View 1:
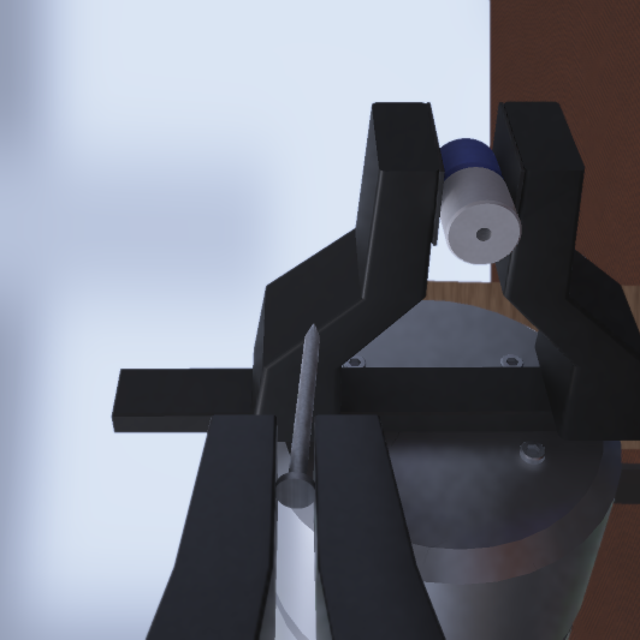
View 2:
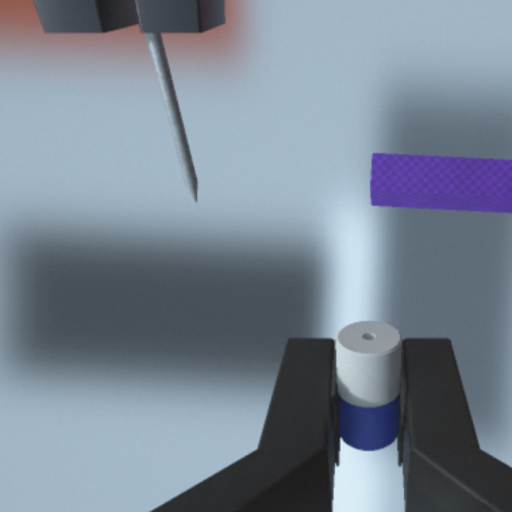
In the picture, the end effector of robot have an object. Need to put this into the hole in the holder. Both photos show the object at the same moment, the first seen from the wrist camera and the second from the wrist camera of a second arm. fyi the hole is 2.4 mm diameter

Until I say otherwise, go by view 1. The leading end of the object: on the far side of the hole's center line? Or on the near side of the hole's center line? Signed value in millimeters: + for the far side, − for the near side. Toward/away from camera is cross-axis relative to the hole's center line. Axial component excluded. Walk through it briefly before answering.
View 1: tip at (313, 324), hole at (483, 234)
View 2: tip at (196, 202), hole at (368, 336)
Let g be the gap along the axis, d the offset away from view 1's camera, and s the offset to the right in view 1
s ≈ -26.4 mm
In view 1 it looks 5.0 mm out along the axis: 0.55 g + 0.83 d + 0.13 s = 5.0
In view 2 it looks 20.9 mm out along the axis: 0.85 g - 0.52 d + 0.1 s = 20.9
Solving: g = 24.1 mm, d = -5.8 mm
Answer: -5.8
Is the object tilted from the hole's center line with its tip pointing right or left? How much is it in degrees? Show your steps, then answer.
Tip at (313, 324)
30 mm back along its center line: (295, 488)
If it were straight, that would be at (318, 490)
The difference has a component of 21.6 px left
At about 9.14 px/mm, that's 21.6 / 9.14 = 2.4 mm
Its back end leans asin(2.4 / 30) = 5° that way, so its tip points right
Answer: 5 degrees right
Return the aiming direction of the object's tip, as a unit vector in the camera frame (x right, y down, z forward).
[0.08, -0.49, 0.87]
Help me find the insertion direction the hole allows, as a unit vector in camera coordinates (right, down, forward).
[0.00, -0.50, 0.87]
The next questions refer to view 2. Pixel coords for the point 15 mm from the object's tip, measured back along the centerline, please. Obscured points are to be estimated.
(169, 97)
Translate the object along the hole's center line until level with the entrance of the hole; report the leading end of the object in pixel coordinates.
(219, 334)
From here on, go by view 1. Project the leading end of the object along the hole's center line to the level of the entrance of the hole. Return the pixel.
(311, 231)
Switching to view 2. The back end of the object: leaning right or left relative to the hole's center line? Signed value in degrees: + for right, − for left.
-5
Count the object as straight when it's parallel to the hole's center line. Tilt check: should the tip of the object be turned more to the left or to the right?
left
